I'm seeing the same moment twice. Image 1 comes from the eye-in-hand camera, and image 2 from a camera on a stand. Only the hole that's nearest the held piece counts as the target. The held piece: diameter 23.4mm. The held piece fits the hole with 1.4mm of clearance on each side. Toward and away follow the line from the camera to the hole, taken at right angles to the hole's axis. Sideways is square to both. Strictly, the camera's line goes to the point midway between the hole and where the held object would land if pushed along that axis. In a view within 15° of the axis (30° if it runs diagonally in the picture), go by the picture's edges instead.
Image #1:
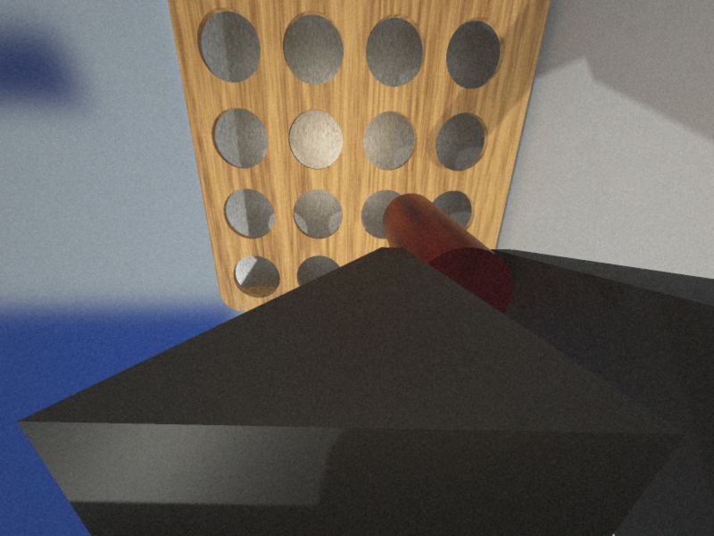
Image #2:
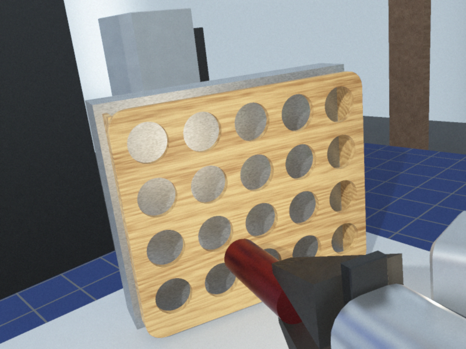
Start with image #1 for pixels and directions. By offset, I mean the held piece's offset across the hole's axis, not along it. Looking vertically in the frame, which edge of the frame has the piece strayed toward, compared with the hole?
The top edge

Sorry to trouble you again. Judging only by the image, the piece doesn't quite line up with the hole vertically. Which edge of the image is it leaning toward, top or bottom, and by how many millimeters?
Top, 3.9 mm

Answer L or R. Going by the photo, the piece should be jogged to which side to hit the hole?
L

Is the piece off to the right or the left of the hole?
It's off to the right.

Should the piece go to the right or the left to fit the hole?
It should go to the left.

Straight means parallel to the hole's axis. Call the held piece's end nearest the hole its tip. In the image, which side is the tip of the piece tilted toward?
Right
